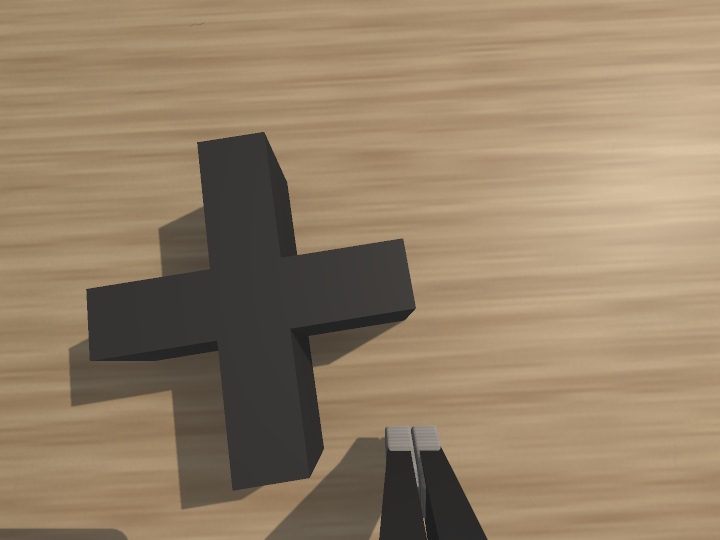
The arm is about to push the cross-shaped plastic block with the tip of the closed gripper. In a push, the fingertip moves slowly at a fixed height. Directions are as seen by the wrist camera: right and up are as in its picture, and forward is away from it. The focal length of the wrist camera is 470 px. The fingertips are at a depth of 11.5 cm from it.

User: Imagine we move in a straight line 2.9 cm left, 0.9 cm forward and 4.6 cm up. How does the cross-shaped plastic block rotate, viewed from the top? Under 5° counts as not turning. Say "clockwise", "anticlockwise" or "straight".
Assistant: anticlockwise

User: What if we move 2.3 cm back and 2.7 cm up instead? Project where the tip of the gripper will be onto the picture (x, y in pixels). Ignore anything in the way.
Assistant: [424, 342]
